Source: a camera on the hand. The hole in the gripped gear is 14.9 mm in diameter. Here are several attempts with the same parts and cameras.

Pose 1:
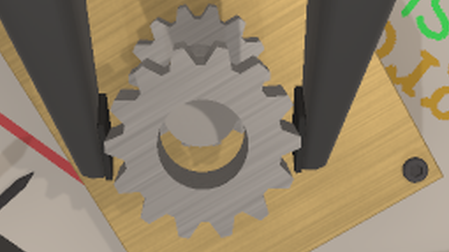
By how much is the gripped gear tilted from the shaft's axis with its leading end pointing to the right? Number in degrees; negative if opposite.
0
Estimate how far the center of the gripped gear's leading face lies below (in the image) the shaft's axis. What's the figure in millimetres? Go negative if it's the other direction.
3.5
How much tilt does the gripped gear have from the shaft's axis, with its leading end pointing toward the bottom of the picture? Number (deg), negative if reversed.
0
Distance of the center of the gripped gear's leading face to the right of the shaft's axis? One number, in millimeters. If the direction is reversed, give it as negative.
0.3
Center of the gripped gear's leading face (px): (202, 130)
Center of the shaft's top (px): (200, 109)

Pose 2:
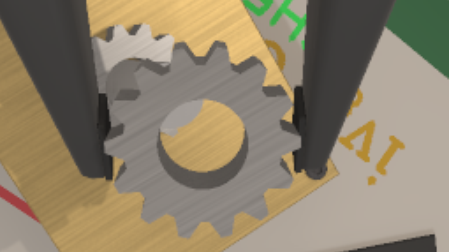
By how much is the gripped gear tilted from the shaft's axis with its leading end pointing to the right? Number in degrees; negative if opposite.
13
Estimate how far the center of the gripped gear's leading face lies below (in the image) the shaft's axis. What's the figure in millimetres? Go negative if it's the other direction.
4.9
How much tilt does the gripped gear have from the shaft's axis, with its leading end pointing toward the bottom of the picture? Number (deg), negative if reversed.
-5
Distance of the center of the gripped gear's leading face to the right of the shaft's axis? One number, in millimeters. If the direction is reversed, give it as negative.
-0.3
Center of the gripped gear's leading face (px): (202, 130)
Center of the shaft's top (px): (171, 95)

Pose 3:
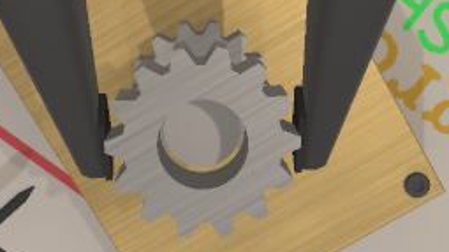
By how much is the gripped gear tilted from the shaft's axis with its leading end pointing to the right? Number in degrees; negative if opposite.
0
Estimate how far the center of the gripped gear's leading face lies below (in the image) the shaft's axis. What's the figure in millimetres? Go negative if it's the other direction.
0.0
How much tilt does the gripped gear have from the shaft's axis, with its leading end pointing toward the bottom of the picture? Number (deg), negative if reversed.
0
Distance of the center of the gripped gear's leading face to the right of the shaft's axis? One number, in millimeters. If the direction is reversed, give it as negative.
0.0
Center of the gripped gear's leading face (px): (202, 130)
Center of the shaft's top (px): (202, 129)

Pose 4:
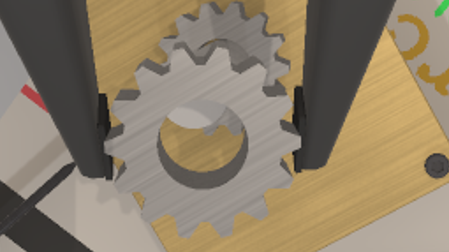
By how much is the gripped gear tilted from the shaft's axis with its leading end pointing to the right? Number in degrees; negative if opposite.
-8
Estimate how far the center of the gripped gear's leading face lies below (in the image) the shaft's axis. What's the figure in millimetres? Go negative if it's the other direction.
4.9
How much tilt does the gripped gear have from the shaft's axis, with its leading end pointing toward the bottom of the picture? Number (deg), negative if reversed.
-1
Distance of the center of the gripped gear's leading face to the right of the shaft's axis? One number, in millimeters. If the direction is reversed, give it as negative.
3.5
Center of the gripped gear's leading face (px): (202, 130)
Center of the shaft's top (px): (193, 93)

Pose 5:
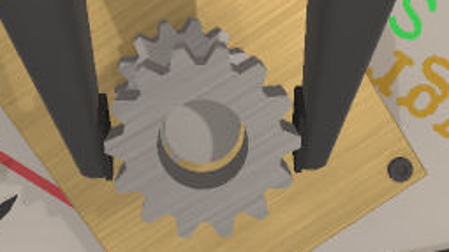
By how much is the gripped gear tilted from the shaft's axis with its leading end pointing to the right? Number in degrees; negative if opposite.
4
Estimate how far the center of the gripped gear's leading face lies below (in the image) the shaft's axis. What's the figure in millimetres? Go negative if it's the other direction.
0.5
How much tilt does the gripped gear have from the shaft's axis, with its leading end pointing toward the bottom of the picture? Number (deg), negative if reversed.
0
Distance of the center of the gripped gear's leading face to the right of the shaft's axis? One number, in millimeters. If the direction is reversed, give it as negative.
-0.3
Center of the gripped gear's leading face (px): (202, 130)
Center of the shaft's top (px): (203, 126)

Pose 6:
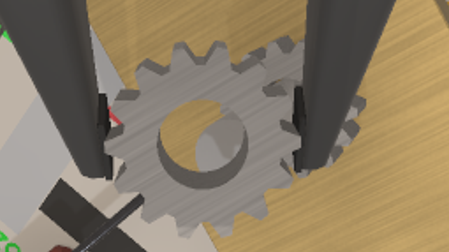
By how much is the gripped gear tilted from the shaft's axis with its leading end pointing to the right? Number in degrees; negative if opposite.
-18
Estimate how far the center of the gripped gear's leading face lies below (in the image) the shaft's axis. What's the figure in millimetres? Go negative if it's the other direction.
-5.8
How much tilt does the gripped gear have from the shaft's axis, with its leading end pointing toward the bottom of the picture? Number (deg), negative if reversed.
2
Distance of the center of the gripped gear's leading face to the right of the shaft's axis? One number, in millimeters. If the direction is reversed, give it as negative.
-3.3
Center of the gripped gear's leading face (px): (202, 130)
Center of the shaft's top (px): (230, 155)

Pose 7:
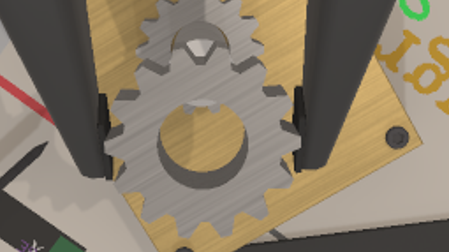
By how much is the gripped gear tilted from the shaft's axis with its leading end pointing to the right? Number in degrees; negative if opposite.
0
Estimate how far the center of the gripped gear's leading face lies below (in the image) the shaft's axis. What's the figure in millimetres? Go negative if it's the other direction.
7.1
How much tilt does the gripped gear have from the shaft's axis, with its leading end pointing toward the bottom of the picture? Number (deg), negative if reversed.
0
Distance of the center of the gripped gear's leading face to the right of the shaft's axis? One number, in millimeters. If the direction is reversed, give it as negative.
0.0
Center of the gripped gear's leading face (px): (202, 130)
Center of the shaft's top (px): (201, 73)

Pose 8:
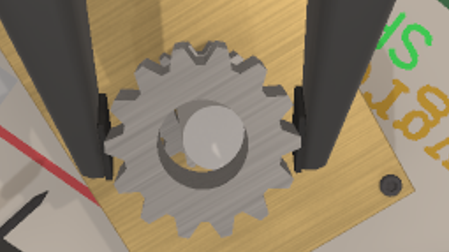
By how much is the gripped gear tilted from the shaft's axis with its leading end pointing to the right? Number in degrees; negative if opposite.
3
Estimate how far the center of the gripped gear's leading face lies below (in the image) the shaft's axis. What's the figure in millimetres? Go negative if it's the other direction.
-6.5
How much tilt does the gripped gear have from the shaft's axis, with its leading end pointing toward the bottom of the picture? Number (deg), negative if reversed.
-1
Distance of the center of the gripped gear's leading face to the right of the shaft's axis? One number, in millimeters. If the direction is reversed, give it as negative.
-4.3
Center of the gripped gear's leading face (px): (202, 130)
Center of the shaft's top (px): (215, 137)
